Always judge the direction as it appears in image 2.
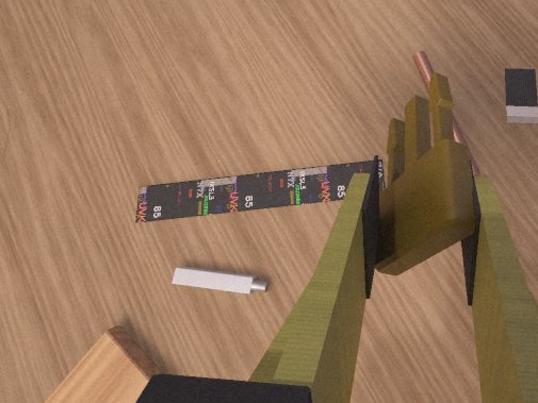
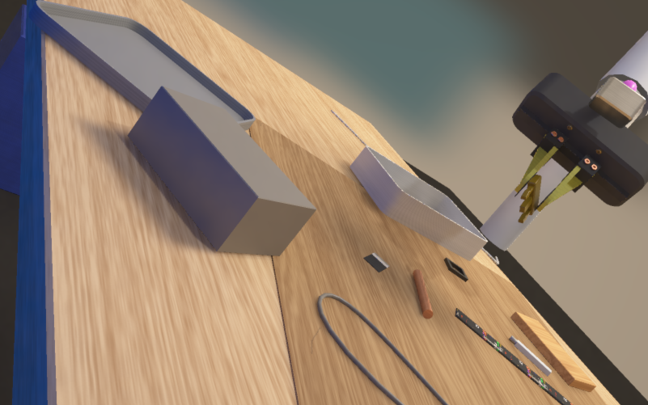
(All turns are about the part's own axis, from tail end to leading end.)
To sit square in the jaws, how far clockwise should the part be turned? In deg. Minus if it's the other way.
31.7

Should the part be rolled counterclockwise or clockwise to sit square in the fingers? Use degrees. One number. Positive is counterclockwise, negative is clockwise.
-31.7
